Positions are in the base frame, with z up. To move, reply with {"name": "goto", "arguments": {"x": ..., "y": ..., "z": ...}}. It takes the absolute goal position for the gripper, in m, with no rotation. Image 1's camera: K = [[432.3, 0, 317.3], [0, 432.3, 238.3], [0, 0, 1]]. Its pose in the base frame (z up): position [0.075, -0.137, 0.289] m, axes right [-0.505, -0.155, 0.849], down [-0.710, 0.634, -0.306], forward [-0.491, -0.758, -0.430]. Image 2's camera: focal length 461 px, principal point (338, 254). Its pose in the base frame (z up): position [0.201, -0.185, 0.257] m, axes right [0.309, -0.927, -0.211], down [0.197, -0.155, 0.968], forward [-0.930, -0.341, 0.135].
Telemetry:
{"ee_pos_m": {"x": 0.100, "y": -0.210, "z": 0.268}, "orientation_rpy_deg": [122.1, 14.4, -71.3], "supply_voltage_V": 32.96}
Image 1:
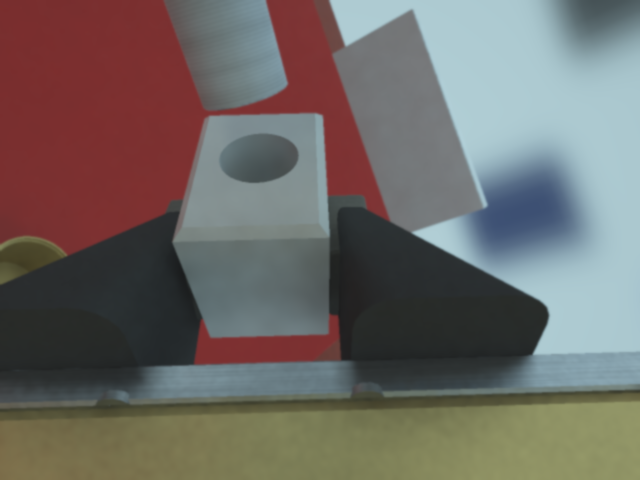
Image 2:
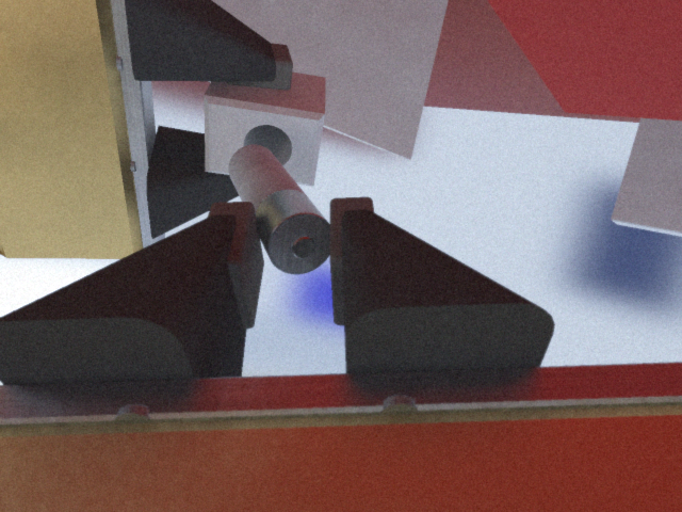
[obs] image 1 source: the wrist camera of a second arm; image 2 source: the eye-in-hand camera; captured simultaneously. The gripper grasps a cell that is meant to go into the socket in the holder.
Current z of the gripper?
0.268 m
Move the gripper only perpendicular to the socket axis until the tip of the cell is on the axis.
{"name": "goto", "arguments": {"x": 0.100, "y": -0.213, "z": 0.268}}
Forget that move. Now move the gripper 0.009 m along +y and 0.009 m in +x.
{"name": "goto", "arguments": {"x": 0.109, "y": -0.201, "z": 0.268}}
